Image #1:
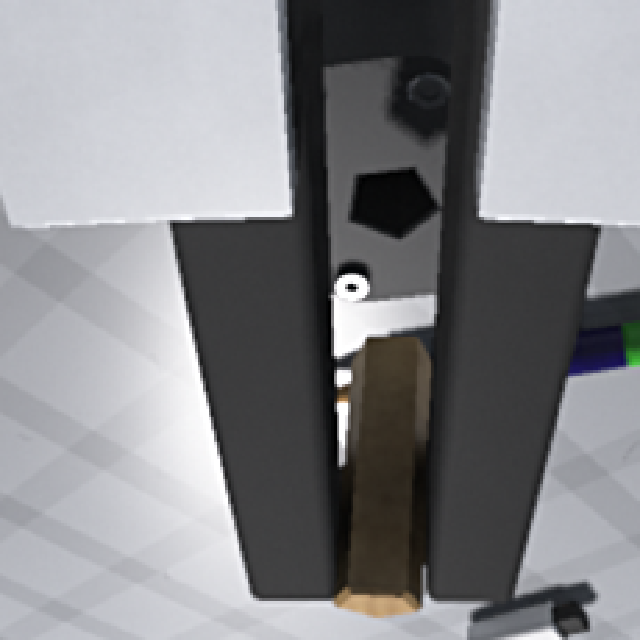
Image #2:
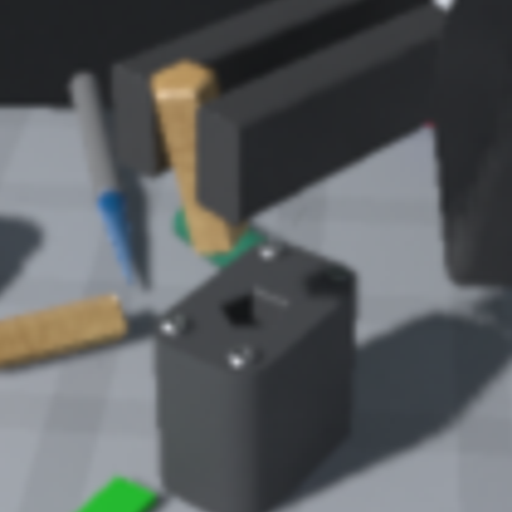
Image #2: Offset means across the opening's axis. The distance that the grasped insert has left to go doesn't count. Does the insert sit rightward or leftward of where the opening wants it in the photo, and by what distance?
Leftward, 7 mm
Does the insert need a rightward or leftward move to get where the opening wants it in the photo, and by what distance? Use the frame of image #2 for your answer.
Rightward, 7 mm
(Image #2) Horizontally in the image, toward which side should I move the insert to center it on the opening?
The right.
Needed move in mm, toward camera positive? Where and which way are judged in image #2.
-7 mm
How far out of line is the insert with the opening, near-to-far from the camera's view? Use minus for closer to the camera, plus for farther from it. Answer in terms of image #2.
-7 mm
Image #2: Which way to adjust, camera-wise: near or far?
Far.
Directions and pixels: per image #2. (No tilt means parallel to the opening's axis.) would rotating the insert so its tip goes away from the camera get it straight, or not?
no
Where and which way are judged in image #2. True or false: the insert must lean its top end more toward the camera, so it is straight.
False
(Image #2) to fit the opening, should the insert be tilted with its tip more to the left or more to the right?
left
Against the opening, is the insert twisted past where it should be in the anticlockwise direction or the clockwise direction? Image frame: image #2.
clockwise
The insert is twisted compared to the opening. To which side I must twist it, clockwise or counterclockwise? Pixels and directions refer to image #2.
Counterclockwise
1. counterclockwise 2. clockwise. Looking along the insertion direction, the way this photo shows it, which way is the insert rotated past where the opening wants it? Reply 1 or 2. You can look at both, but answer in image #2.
2
